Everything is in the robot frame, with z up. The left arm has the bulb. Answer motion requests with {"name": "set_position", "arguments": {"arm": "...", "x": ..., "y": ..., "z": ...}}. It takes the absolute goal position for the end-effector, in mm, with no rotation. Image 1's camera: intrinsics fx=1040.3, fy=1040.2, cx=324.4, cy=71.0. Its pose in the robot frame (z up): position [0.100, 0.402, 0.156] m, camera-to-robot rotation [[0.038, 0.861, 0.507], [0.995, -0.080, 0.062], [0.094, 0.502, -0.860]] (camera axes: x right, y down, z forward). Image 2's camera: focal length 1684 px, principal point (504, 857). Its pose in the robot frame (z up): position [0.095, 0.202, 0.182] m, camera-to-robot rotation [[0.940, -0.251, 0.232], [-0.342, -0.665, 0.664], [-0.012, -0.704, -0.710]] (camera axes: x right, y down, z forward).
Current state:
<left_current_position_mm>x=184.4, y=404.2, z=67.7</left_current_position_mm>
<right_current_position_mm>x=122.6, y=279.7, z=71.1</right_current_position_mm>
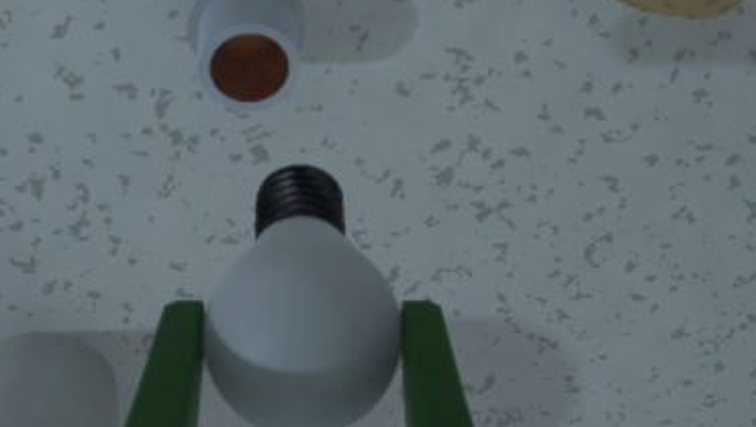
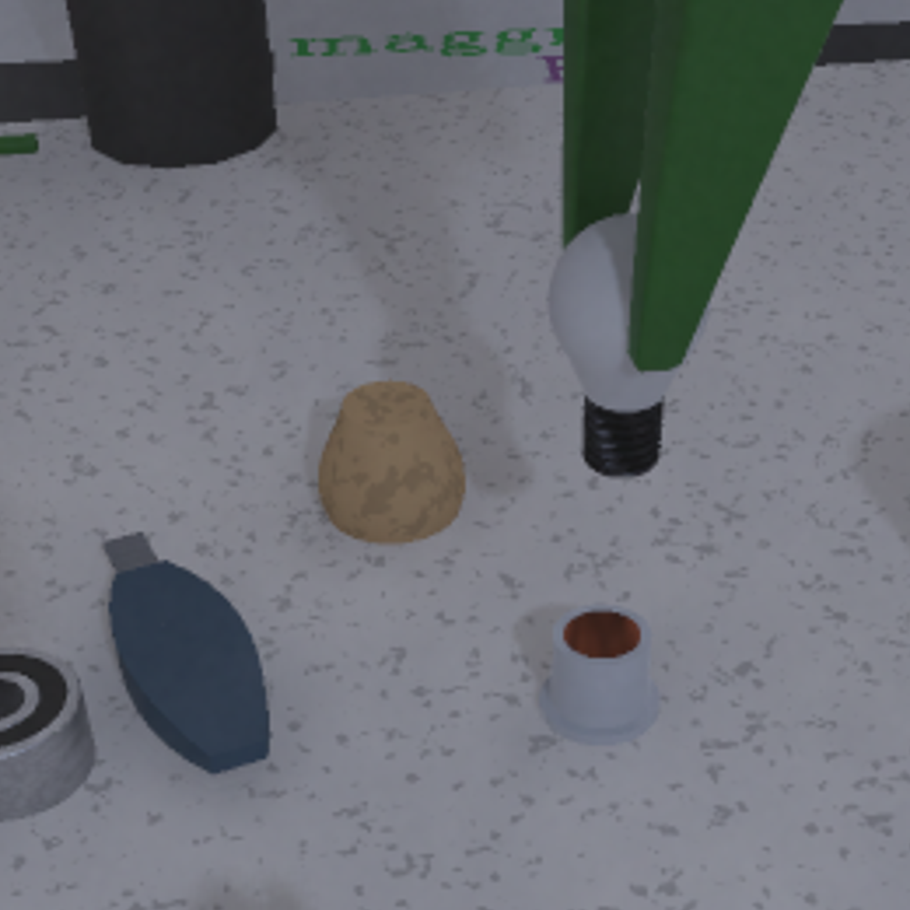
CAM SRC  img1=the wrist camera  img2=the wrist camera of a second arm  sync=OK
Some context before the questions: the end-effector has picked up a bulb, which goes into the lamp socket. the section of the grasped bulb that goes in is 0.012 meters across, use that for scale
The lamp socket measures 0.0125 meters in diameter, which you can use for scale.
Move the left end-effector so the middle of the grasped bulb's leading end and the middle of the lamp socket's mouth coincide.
{"name": "set_position", "arguments": {"arm": "left", "x": 180.0, "y": 398.7, "z": 39.4}}
